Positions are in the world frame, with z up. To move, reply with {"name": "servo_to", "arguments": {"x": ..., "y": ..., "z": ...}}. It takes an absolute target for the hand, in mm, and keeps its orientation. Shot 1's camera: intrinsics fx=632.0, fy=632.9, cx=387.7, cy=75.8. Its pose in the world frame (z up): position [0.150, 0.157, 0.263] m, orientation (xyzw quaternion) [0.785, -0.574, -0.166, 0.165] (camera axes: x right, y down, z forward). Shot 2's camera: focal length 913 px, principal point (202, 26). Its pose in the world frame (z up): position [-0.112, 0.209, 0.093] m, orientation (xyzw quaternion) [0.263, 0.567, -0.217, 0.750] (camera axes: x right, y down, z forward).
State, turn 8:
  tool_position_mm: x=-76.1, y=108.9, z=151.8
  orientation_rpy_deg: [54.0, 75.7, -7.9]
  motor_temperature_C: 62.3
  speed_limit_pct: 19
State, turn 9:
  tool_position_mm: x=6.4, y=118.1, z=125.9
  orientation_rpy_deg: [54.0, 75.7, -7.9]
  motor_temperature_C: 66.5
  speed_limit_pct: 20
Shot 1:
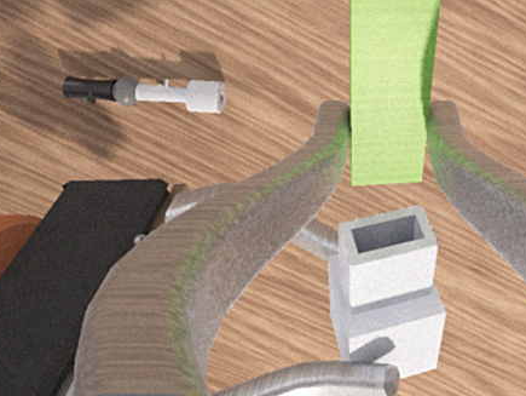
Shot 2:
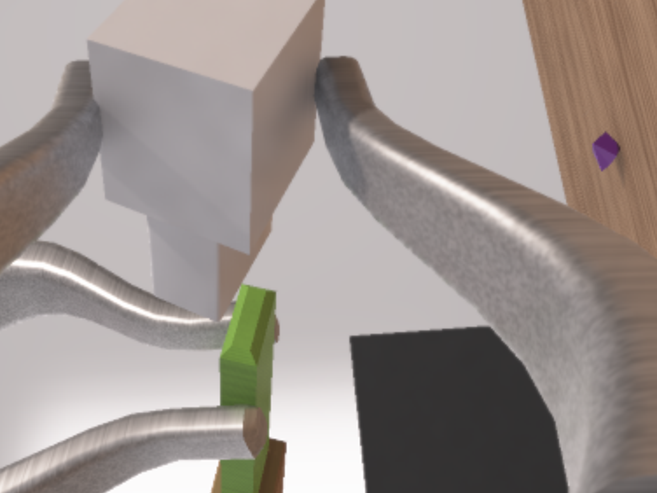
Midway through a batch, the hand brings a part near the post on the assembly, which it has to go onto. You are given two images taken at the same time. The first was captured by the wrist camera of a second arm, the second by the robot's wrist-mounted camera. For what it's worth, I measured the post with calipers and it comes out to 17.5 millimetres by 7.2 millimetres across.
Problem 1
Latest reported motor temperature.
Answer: 66.5 C
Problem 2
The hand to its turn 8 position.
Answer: {"name": "servo_to", "arguments": {"x": -76.1, "y": 108.9, "z": 151.8}}
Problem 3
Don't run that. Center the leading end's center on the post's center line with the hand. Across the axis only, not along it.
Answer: {"name": "servo_to", "arguments": {"x": 7.5, "y": 120.1, "z": 119.3}}
